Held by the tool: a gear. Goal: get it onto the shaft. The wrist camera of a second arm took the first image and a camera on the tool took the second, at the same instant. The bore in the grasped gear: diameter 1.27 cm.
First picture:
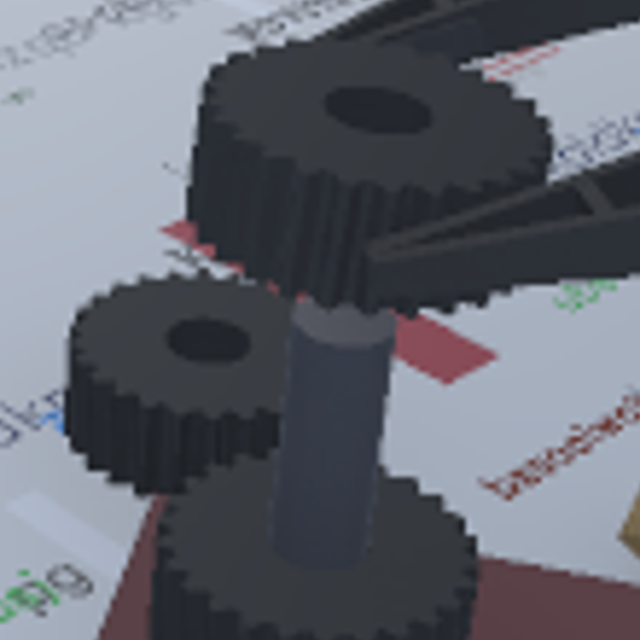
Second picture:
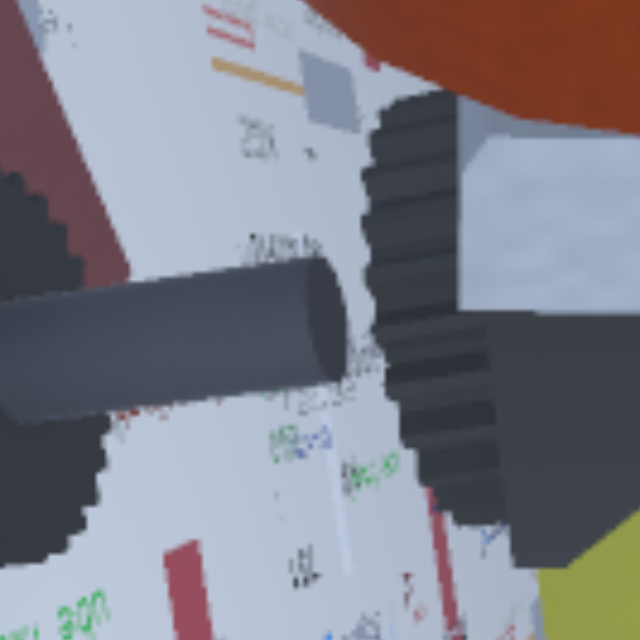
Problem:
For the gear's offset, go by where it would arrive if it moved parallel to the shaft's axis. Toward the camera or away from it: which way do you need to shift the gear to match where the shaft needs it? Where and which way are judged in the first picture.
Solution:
Toward

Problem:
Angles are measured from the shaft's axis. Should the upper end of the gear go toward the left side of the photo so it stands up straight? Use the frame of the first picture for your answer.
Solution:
Yes
